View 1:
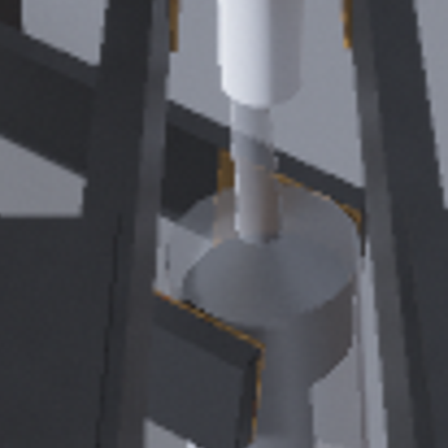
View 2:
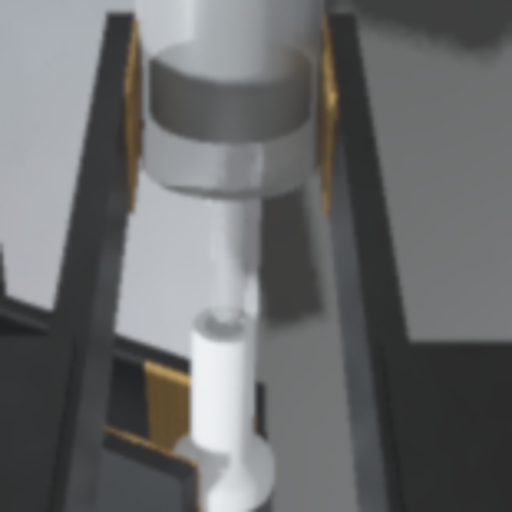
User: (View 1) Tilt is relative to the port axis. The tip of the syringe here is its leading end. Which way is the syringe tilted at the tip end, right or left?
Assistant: Left
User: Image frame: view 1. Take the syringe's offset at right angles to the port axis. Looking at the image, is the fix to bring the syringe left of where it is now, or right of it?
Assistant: The fix is to bring it right.
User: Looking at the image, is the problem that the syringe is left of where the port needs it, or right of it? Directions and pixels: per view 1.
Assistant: It's left of it.
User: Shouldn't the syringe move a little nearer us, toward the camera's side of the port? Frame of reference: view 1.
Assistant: Yes
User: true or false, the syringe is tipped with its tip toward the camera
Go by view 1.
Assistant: false
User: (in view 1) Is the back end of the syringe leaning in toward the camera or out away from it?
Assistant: toward
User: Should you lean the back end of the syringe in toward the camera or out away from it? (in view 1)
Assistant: away
